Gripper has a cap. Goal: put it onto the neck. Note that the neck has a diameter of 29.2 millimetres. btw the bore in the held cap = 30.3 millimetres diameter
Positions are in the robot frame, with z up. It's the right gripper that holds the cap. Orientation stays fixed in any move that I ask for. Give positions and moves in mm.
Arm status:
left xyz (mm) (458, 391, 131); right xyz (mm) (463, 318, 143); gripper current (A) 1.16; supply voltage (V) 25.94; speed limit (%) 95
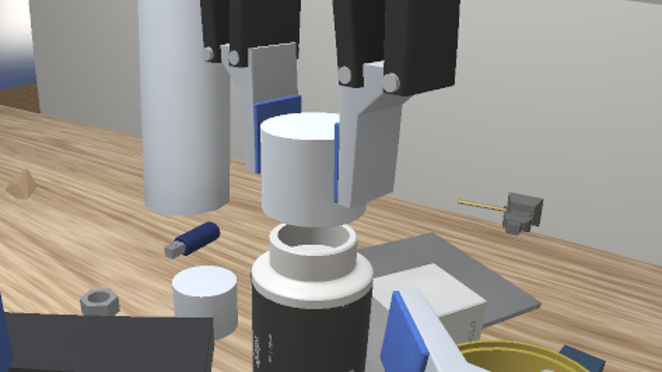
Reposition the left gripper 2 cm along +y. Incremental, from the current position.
(0, 20, 0)
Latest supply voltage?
25.94 V
